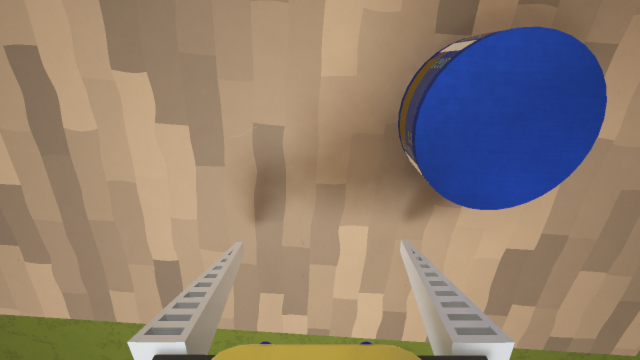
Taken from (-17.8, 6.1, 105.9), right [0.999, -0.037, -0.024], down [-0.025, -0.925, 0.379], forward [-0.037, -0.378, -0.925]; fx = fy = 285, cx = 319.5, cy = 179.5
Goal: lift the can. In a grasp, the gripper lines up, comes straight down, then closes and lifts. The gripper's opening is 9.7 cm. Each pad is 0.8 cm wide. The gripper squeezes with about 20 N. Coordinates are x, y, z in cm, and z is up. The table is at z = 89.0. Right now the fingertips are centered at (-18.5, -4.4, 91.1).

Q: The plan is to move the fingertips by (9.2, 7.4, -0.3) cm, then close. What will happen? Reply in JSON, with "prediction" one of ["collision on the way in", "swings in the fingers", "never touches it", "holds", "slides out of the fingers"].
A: {"prediction": "holds"}
